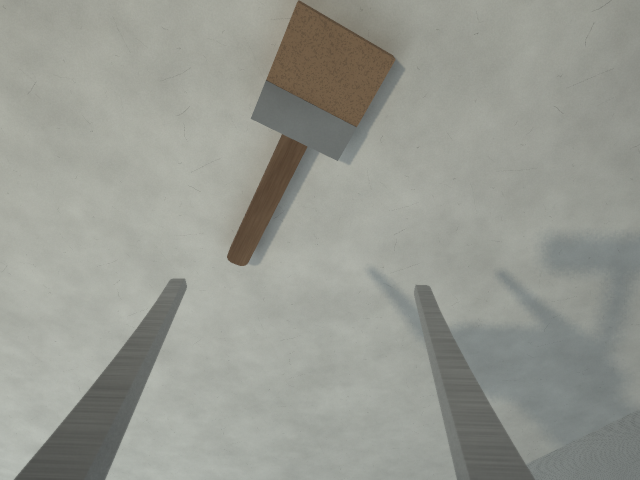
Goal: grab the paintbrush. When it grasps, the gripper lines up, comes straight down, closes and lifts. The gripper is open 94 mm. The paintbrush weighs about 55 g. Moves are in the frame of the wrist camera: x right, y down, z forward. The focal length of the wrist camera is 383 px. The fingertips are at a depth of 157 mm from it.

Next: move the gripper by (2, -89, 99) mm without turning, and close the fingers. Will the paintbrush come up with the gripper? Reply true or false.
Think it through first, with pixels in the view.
Open fingertips: (241, 132) and (381, 135)
Their height above the table: 6 mm
Way in: clear.
The fingers overlap it by 7 mm from their tips.
Width at the pads: 47 mm
Once gripped, the pads press on it about 25° from head-on.
Weight: about 55 g
Center of mass: (297, 134), 7 mm horizontally from the middle of where it's gripped
The pads can hold that.
Answer: true
